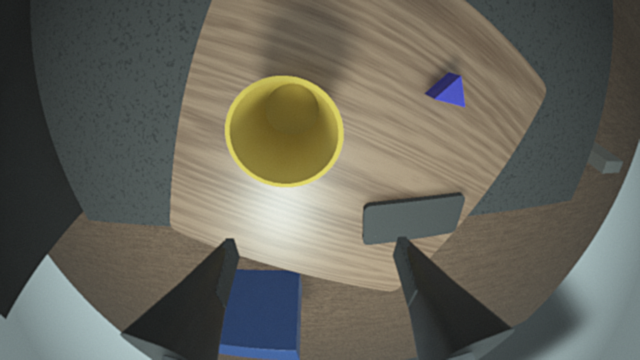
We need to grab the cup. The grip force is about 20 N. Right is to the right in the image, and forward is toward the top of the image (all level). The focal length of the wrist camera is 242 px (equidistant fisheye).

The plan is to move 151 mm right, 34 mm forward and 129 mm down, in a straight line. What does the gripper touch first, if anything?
Nothing

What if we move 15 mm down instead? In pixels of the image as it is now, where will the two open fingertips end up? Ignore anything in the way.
(243, 228) and (388, 227)
